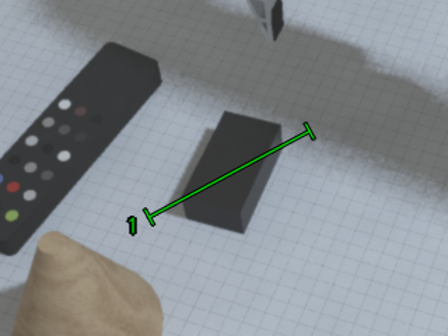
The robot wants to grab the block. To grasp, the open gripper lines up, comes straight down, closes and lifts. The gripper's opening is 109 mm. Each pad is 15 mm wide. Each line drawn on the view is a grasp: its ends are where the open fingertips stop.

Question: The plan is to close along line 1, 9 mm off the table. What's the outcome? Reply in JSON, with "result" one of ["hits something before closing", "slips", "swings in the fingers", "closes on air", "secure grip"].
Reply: {"result": "secure grip"}
